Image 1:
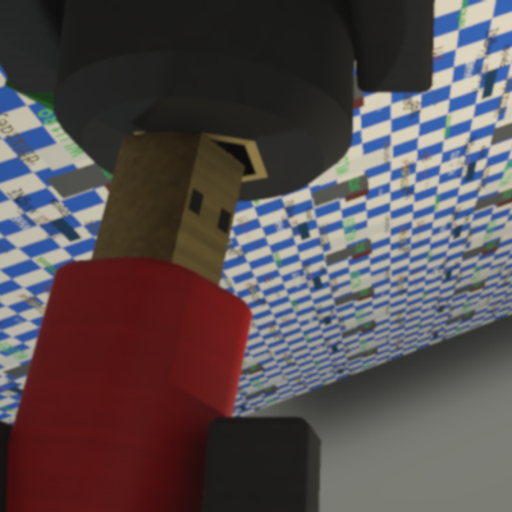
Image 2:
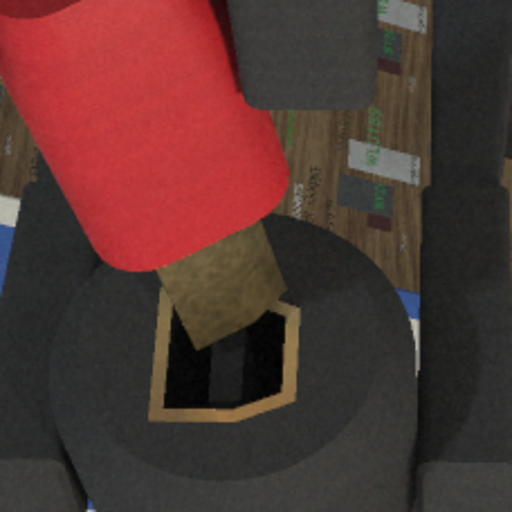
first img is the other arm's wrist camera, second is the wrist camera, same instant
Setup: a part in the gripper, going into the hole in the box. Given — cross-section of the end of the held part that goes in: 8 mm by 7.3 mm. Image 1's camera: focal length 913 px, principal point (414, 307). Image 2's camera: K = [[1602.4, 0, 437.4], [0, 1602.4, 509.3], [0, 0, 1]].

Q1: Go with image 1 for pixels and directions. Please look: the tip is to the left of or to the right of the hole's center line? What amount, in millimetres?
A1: Left, 1.4 mm
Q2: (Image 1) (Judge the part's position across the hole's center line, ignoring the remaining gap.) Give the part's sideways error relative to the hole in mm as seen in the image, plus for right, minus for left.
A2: -1.4 mm
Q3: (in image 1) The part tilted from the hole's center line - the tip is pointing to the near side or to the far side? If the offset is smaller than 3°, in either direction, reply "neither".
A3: neither
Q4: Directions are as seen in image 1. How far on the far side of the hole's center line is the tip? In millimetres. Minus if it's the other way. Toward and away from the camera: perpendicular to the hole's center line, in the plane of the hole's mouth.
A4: -4.2
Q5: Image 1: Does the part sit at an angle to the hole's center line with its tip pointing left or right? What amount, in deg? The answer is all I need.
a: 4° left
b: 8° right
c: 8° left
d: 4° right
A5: b
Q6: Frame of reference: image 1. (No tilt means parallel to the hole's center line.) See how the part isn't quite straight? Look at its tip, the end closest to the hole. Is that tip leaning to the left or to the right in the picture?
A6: Right
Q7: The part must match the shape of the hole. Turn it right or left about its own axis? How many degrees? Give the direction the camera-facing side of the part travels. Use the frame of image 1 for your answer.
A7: Right, 27°
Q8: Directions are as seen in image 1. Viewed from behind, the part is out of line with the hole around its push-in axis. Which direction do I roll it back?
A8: Clockwise
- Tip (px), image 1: (190, 152)
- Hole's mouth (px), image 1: (206, 159)
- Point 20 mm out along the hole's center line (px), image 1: (190, 381)
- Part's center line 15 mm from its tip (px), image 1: (149, 323)
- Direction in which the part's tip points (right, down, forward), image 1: [0.14, -0.94, 0.31]
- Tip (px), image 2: (223, 286)
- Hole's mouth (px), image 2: (226, 353)
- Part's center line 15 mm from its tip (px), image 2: (160, 144)
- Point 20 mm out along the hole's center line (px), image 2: (184, 175)
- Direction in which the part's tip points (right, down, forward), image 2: [0.13, 0.45, 0.89]
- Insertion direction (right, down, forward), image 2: [0.00, 0.42, 0.91]
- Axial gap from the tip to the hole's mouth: 1.5 mm
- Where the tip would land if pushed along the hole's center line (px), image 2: (226, 298)
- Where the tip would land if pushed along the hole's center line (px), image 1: (191, 136)
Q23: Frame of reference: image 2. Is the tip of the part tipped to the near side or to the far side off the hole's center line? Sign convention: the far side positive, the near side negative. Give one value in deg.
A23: -4
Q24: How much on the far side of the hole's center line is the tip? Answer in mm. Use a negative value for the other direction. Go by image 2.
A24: 4.4
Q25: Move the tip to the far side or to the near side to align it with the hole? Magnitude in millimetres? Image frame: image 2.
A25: Near side, 4.4 mm
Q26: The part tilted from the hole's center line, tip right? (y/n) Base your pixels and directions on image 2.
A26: Yes
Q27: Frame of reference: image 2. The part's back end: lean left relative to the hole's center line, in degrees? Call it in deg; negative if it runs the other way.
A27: 7
